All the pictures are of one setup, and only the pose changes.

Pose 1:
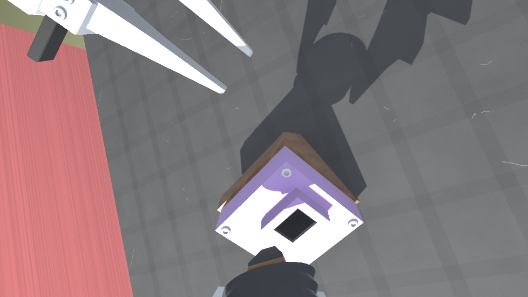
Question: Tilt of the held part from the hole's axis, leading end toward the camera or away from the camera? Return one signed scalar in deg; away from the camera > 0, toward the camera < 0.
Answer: +3

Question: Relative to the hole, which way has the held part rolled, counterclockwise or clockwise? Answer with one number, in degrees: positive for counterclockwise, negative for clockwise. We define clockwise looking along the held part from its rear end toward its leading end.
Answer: -29

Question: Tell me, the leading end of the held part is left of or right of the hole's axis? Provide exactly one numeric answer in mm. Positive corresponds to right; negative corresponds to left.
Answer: -16.0

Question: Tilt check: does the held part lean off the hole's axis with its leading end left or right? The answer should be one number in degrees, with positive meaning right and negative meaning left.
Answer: -1

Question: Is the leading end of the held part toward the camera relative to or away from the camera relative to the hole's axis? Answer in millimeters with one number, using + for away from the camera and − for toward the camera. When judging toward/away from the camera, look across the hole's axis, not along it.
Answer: -4.4

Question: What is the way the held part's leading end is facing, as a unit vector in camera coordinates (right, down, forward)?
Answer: [-0.01, -0.36, 0.93]

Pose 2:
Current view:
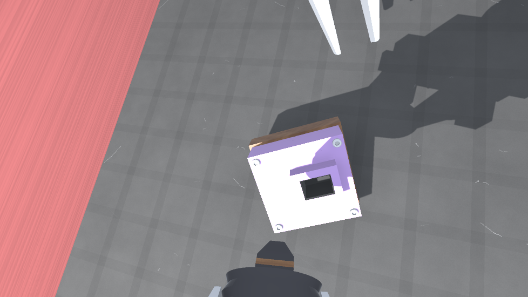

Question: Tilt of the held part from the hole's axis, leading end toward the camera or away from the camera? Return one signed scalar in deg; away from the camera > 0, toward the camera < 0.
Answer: -13

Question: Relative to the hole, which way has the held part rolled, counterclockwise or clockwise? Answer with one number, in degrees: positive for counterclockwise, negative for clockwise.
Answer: -19

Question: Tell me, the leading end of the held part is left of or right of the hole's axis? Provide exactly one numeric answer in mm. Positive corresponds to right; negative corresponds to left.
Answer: -26.4

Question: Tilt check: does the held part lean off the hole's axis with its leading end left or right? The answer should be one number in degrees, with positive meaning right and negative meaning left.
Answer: +2

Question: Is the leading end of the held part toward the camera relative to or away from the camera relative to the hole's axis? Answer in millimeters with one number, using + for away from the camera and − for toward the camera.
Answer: +1.5

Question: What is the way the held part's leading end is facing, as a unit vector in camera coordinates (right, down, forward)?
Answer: [0.09, -0.55, 0.83]

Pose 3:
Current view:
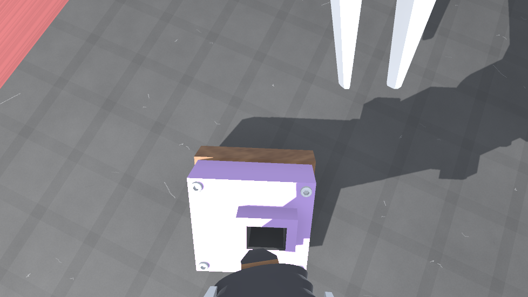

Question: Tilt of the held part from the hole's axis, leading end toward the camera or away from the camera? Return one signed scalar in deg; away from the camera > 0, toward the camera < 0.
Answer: +5

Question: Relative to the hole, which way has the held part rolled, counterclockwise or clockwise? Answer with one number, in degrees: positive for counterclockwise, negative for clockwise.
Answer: +1

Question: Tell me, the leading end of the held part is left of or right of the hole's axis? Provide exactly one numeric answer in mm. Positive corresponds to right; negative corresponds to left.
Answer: -5.2

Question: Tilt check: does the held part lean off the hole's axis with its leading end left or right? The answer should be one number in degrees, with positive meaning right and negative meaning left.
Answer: -12

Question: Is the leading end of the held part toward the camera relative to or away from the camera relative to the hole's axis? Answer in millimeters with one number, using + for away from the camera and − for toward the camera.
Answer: +2.8

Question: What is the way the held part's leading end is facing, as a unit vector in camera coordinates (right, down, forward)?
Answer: [-0.21, -0.33, 0.92]

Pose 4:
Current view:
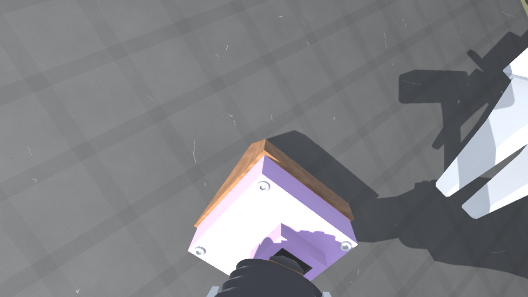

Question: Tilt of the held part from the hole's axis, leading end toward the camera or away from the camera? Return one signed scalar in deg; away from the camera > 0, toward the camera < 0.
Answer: +16

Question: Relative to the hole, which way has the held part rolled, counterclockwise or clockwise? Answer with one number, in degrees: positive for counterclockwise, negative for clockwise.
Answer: +26

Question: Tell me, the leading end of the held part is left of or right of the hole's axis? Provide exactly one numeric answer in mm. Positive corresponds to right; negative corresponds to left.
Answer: +0.1

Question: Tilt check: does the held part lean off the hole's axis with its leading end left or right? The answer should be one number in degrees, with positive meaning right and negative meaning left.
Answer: +13

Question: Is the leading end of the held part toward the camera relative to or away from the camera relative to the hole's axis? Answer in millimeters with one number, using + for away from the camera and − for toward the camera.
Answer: -5.2

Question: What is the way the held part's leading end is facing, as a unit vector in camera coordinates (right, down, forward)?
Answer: [0.25, -0.13, 0.96]

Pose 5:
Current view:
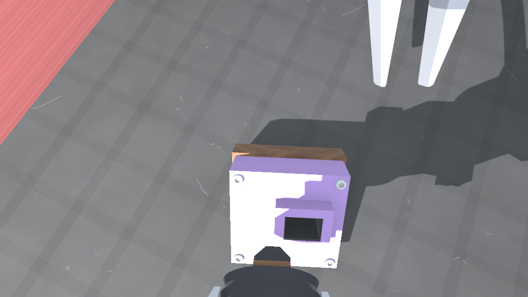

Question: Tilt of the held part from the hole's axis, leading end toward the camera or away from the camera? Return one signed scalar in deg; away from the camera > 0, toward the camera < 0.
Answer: -3

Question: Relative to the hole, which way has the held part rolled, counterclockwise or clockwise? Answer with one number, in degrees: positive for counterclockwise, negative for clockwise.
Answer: 0

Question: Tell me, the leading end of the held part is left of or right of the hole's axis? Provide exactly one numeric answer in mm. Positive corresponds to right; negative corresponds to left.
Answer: -18.5

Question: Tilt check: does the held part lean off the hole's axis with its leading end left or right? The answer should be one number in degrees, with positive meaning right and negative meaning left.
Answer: 0

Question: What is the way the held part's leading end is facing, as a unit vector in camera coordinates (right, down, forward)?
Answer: [0.02, -0.40, 0.92]

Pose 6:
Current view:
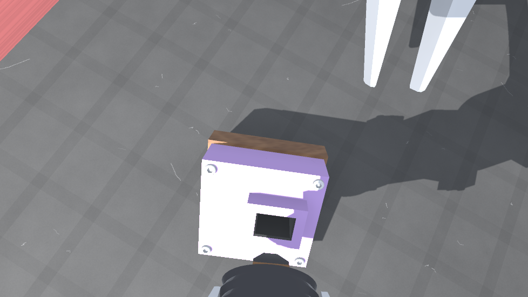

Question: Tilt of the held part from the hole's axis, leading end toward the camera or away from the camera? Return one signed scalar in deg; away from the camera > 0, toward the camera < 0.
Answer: +11

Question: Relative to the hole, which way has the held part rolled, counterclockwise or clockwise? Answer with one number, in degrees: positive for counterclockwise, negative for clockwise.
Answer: +2

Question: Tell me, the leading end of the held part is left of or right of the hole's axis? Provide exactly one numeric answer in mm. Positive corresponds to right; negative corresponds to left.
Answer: -1.7

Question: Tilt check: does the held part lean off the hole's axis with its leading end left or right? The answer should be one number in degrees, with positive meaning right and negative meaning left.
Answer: -2

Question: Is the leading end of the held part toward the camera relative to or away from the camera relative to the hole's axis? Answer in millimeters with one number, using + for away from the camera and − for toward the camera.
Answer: +11.3

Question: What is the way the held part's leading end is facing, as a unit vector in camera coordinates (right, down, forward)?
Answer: [-0.02, -0.21, 0.98]

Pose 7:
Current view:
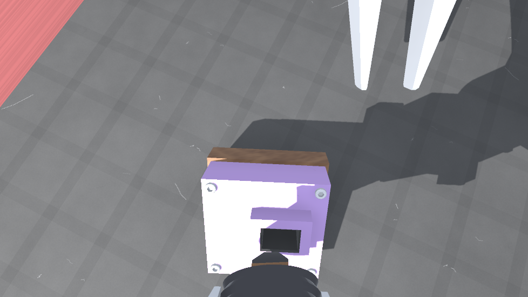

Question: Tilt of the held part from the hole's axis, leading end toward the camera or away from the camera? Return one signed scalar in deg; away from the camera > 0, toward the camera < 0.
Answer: +8

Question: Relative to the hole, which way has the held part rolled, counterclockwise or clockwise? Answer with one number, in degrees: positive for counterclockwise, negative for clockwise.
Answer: +5

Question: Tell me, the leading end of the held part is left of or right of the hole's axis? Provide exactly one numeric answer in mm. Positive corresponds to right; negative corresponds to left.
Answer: -5.0

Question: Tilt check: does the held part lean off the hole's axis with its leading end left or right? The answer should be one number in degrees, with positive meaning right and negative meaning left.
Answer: -1

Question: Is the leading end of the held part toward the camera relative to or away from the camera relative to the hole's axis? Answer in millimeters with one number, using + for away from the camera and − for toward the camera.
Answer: +5.0

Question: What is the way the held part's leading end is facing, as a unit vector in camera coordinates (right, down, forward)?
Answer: [0.00, -0.25, 0.97]
